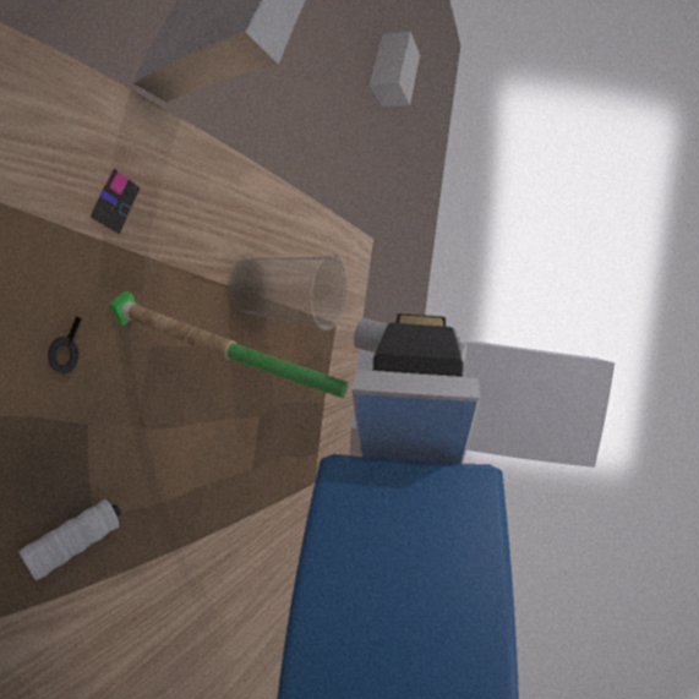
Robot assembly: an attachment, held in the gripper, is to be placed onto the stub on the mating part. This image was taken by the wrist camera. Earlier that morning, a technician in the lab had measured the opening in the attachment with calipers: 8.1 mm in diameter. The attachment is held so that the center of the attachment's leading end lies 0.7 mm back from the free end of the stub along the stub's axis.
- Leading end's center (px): (360, 333)
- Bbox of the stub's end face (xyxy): [341, 381, 348, 398]
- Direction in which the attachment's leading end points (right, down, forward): [-0.95, -0.24, 0.18]
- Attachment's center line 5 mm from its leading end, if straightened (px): (371, 336)
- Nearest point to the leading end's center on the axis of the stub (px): (346, 390)
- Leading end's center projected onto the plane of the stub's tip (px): (358, 332)
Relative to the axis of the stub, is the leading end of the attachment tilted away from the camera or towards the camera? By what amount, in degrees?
5 degrees away
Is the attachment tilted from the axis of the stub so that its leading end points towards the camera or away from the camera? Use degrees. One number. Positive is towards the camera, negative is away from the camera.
-5
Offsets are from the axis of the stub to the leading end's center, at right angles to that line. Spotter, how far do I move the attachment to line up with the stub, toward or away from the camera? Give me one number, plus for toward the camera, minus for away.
-4.9 mm
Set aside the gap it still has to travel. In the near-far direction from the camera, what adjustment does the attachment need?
Move it farther from the camera.
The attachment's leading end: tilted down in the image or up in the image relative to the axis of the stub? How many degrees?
0 degrees
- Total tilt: 5 degrees
